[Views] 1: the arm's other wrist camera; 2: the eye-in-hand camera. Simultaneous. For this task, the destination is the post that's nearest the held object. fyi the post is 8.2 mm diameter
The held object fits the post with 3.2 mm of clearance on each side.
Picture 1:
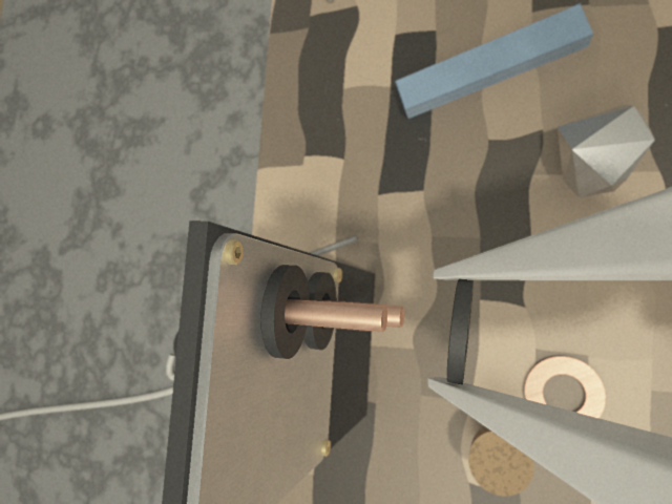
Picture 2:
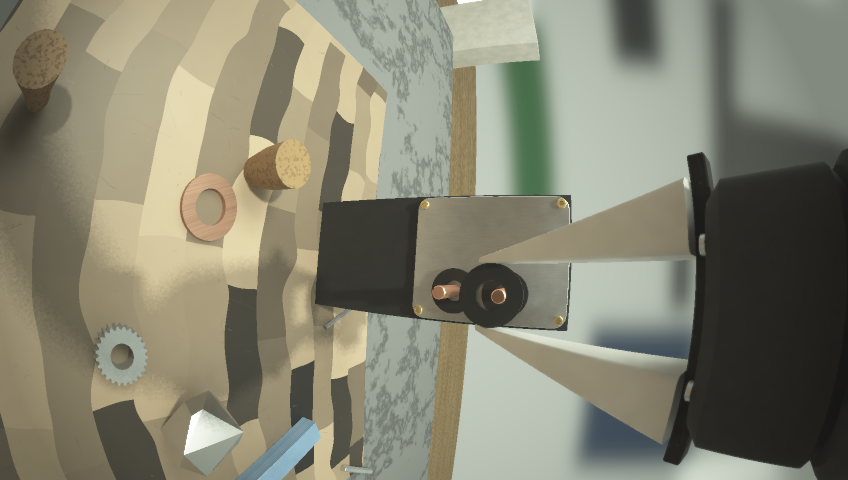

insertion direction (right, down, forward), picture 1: [-0.96, -0.04, 0.29]
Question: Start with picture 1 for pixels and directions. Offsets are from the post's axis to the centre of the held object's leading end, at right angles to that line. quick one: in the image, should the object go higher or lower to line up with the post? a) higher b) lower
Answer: a
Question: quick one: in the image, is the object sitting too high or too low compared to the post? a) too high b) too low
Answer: b
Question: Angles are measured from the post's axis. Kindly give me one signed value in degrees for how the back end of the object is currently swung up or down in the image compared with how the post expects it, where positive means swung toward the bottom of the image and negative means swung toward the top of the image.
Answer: +3.4°
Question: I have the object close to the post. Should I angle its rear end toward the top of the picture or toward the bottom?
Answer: Top
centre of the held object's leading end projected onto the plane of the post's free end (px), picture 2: (497, 293)
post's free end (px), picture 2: (498, 296)
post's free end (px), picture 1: (385, 319)
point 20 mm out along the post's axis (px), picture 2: (492, 298)
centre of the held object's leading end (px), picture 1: (453, 329)
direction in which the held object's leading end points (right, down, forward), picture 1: [-0.95, -0.10, 0.30]
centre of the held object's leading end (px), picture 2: (492, 295)
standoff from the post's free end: 0.021 m
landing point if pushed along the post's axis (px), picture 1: (385, 324)
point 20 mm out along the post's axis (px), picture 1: (450, 324)
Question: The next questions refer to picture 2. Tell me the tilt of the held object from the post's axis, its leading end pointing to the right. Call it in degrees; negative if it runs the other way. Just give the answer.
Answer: -0.1
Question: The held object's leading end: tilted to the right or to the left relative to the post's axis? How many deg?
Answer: 0.1° left
